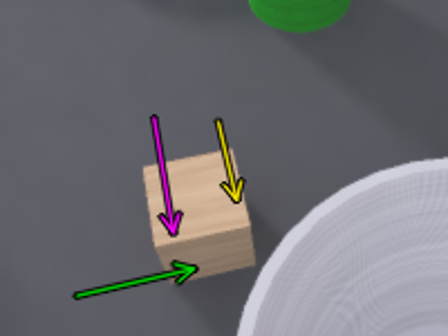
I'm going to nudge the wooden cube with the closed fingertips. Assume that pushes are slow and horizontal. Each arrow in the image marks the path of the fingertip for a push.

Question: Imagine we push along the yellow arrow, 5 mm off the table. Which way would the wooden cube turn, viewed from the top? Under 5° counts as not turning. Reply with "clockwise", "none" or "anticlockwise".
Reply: clockwise
